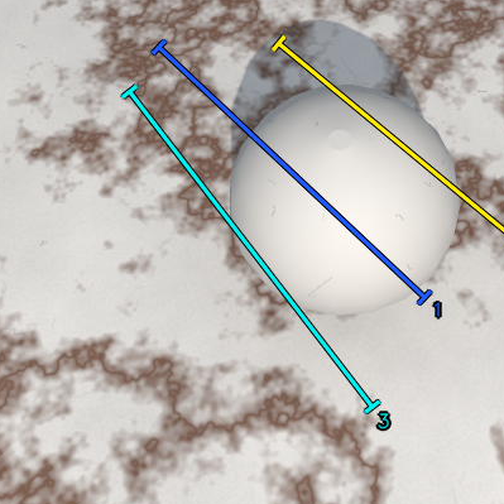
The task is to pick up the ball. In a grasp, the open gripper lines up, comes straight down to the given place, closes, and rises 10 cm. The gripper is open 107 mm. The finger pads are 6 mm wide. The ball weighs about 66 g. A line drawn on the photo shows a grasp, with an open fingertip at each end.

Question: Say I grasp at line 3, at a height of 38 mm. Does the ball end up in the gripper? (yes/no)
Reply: no
